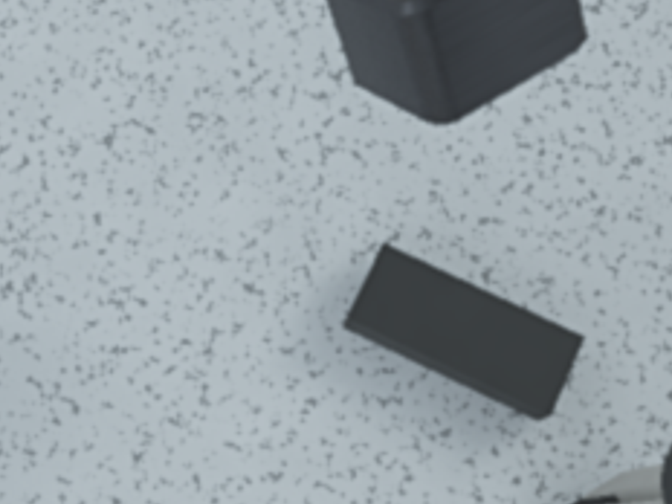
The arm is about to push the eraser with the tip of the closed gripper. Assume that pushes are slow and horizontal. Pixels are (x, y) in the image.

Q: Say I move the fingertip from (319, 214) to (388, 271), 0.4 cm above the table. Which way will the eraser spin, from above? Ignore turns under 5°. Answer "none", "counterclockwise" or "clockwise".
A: none
